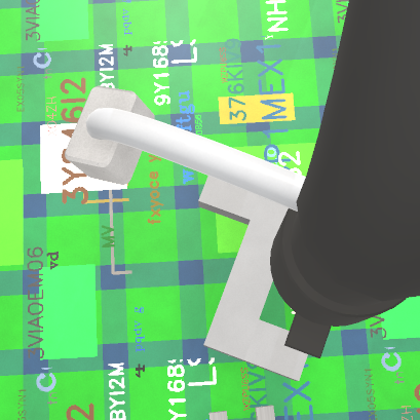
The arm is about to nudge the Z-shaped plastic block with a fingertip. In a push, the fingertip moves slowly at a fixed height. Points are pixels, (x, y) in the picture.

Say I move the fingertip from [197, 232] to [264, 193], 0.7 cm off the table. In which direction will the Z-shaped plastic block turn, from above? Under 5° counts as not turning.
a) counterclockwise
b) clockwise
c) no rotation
b
